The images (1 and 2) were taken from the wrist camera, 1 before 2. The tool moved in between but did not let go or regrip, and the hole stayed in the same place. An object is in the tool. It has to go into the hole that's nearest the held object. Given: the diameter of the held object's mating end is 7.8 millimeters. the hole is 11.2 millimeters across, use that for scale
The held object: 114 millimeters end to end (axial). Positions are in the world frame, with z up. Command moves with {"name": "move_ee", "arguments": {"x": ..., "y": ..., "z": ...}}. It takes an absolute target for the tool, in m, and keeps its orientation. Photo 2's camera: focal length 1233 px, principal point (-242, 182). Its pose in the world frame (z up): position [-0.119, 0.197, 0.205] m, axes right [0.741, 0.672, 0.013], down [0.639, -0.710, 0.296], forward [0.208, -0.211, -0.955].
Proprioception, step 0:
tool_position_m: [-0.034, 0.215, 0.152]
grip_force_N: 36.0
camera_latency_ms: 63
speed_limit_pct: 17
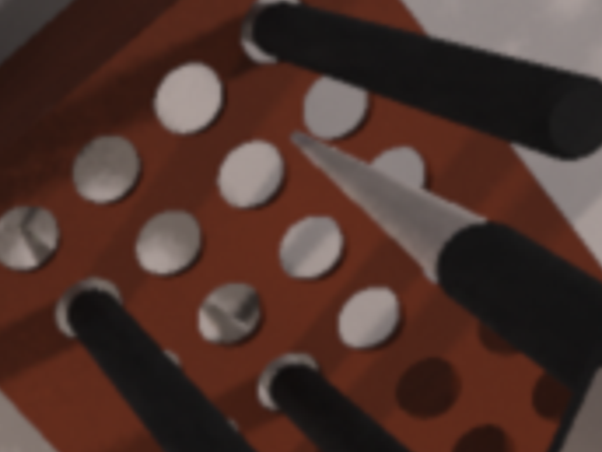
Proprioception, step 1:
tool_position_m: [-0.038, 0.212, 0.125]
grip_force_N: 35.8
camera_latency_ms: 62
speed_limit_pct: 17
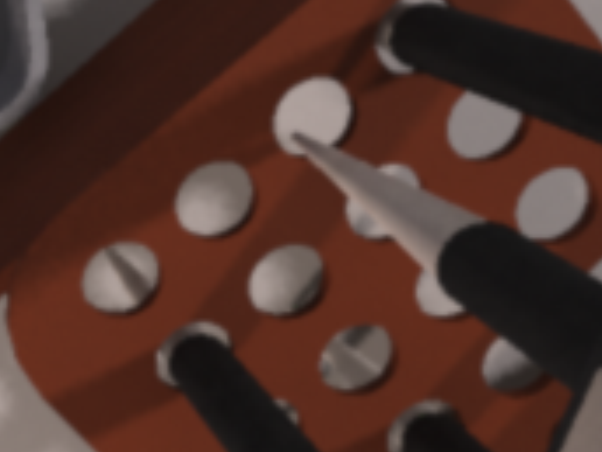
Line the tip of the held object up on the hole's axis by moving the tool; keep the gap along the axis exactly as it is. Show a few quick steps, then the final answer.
Now at [-0.038, 0.212, 0.125]
Move by [0.000, 0.003, 0.000]
x: -0.038 + 0.000 = -0.038
y: 0.212 + 0.003 = 0.215
z: 0.125 + 0.000 = 0.125
Answer: {"name": "move_ee", "arguments": {"x": -0.038, "y": 0.215, "z": 0.125}}
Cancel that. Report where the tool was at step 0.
[-0.034, 0.215, 0.152]
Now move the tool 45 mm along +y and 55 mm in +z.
{"name": "move_ee", "arguments": {"x": -0.038, "y": 0.257, "z": 0.180}}
